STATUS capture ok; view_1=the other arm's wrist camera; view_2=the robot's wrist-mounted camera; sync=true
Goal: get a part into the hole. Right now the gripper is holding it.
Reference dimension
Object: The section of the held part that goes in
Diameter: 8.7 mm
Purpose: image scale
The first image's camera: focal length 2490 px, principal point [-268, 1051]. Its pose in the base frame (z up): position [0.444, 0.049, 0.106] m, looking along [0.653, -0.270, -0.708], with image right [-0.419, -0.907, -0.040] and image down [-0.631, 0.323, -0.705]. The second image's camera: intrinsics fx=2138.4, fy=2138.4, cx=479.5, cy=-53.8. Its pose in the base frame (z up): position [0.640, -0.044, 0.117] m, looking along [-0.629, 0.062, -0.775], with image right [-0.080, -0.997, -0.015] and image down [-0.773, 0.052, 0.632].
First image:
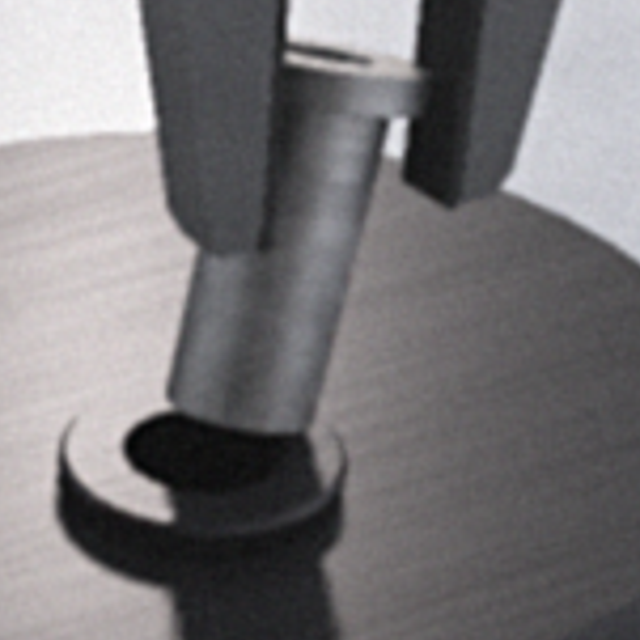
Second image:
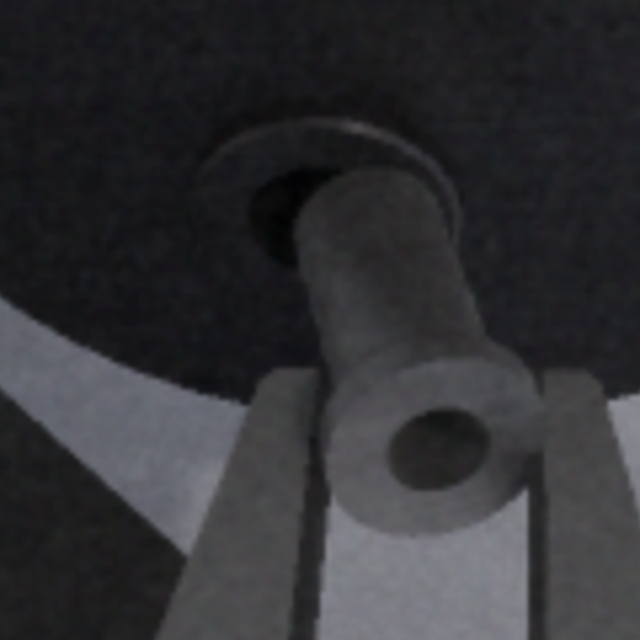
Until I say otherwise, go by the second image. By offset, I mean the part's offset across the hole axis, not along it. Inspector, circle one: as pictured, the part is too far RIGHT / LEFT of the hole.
Right
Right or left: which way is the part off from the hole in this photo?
It's off to the right.
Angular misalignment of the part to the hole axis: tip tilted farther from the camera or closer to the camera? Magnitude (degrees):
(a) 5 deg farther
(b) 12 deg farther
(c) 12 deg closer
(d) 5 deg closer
b
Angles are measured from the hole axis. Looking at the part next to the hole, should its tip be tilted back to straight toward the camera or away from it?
Its tip should be tilted back toward the camera.
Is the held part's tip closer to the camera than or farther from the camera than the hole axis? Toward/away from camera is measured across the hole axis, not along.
closer
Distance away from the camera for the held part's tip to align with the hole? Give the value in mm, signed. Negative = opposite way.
1
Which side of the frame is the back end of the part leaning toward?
Right
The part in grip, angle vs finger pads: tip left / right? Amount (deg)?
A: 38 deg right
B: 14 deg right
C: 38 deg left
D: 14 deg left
D
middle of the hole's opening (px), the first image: [202, 449]
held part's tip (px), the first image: [238, 407]
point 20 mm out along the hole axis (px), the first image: [238, 111]
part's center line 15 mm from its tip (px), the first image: [303, 138]
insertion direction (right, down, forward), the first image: [0.04, 0.71, 0.71]
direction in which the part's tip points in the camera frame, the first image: [-0.13, 0.85, 0.51]
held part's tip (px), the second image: [367, 229]
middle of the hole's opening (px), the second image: [323, 222]
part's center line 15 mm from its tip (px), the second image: [420, 394]
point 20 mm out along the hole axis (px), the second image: [296, 501]
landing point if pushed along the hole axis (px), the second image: [368, 210]
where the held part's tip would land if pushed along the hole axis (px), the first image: [236, 430]
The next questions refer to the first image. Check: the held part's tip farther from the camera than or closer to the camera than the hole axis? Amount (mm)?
farther, 2 mm
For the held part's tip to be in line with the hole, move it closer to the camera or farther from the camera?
closer
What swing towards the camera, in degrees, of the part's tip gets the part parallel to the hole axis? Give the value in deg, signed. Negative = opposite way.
-16
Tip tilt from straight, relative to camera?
16° toward the camera.
